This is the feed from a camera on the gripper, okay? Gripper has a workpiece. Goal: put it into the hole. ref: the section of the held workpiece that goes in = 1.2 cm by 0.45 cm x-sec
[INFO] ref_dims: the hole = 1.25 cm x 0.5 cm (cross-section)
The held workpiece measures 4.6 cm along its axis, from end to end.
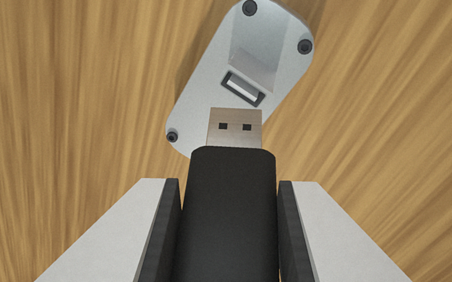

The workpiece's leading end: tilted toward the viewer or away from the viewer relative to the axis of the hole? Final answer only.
toward
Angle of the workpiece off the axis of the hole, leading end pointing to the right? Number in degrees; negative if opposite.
-14
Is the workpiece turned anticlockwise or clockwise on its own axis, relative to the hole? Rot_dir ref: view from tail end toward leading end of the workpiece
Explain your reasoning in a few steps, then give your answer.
Across its leading end, its midline runs from (211, 112) to (261, 115)
Matched to the hole, that would run from (213, 104) to (257, 122)
So it's rolled about 28° anticlockwise
=> anticlockwise
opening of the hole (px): (243, 89)
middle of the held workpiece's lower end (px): (236, 113)
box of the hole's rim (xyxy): [220, 70, 266, 108]
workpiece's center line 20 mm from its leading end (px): (231, 189)
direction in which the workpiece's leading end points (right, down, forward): [0.07, -0.81, 0.58]
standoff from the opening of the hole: 15.3 mm
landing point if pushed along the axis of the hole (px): (245, 90)
